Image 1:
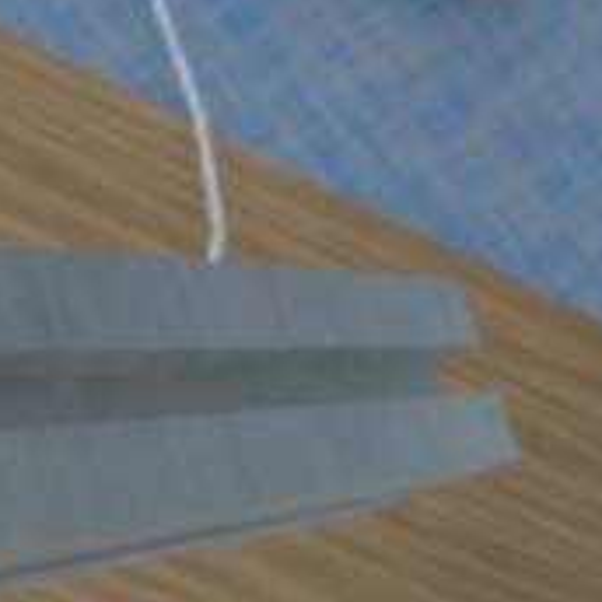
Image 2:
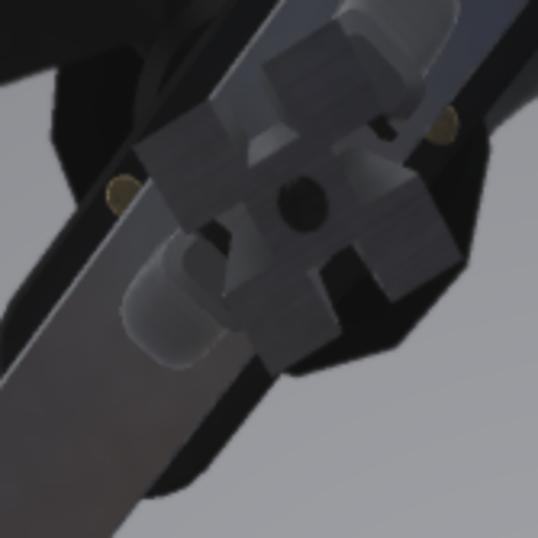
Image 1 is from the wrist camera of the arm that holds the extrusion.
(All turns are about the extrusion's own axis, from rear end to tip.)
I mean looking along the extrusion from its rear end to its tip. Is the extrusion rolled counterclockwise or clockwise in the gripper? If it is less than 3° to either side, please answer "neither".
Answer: Counterclockwise
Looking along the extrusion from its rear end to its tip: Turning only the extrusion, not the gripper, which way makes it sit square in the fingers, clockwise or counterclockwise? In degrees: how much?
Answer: 18° clockwise
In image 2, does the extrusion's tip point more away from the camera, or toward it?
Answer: Toward
